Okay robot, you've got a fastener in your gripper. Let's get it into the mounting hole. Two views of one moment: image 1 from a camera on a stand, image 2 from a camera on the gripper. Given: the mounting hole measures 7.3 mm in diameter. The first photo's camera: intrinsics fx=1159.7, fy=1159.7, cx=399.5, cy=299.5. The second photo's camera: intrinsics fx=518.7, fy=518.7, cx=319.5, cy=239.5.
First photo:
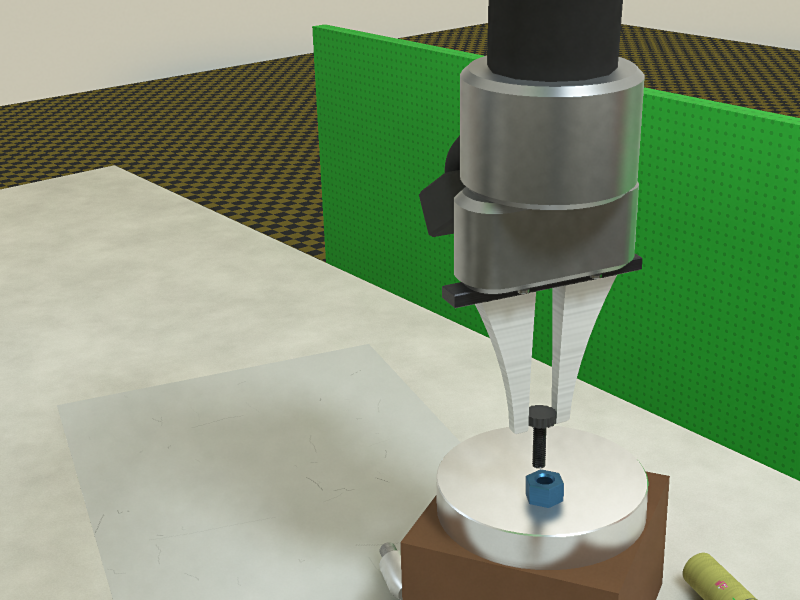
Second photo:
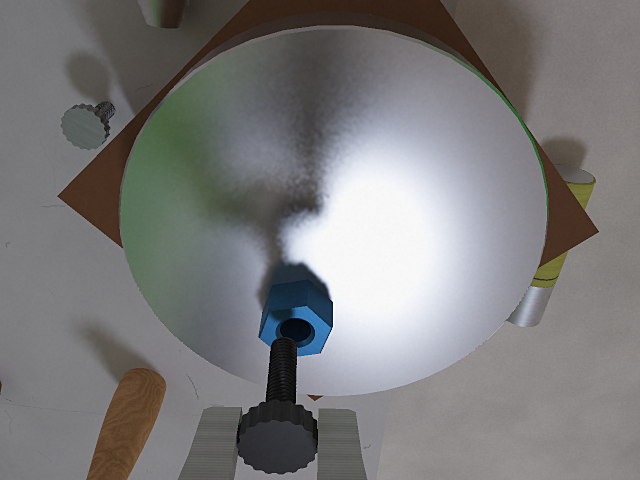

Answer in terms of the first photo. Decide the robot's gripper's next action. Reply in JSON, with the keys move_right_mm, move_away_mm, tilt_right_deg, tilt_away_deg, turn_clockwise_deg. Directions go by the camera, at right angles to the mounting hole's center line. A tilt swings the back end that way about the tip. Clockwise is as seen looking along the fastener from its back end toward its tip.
{"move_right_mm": 2.7, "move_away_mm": -0.5, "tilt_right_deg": 0, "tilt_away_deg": -2, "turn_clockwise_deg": 0}
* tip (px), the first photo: (538, 465)
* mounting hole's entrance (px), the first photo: (544, 479)
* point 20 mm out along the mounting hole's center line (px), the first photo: (545, 439)
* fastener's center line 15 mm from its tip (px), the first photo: (539, 435)
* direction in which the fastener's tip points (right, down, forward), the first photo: [0.02, 0.94, 0.35]
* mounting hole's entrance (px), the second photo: (295, 333)
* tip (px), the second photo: (284, 346)
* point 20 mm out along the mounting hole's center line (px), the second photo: (289, 401)
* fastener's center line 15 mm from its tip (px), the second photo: (280, 398)
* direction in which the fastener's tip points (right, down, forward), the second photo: [-0.02, -0.50, 0.87]
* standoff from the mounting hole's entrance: 6 mm
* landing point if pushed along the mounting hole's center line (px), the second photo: (286, 326)
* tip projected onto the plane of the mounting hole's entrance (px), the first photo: (538, 478)
